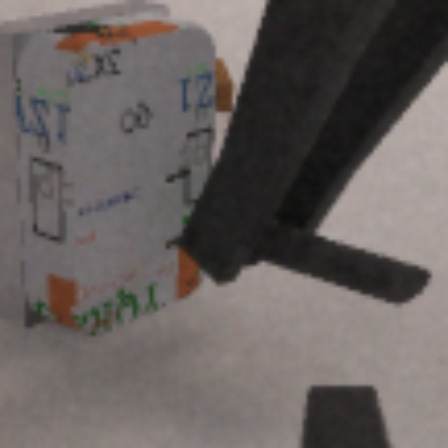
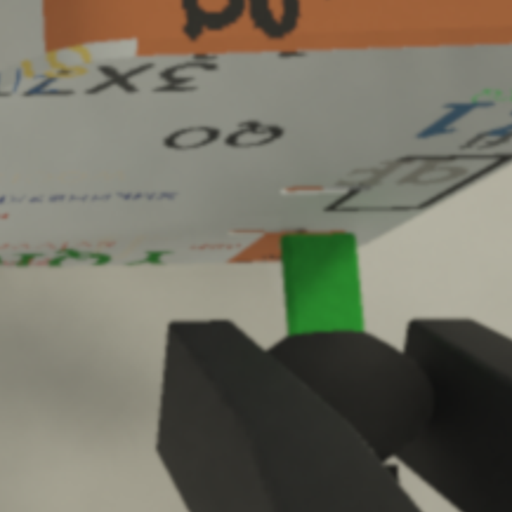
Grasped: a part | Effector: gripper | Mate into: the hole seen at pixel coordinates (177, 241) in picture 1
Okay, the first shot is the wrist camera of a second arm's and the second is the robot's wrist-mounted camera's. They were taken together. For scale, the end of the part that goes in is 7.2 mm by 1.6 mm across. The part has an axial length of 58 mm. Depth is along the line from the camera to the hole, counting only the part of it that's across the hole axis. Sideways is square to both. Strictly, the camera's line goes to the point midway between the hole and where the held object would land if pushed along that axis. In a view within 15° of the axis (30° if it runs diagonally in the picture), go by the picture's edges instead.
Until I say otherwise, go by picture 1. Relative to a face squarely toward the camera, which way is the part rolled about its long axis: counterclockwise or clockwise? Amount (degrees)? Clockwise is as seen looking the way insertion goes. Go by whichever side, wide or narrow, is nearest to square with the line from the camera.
Hard to tell from this view: somewhere between 16 deg counterclockwise and 65 deg counterclockwise. A closer look or another angle would help.
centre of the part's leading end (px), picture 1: [191, 217]
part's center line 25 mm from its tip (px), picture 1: [278, 244]
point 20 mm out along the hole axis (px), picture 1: [245, 264]
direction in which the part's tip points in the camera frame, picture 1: [-0.78, -0.31, 0.55]
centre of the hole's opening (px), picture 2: [267, 232]
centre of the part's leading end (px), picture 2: [317, 235]
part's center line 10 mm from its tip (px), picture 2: [326, 336]
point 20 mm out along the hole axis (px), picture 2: [283, 428]
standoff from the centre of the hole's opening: 1.8 mm
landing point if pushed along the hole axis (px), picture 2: [316, 217]
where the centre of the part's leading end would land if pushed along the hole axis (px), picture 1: [185, 215]
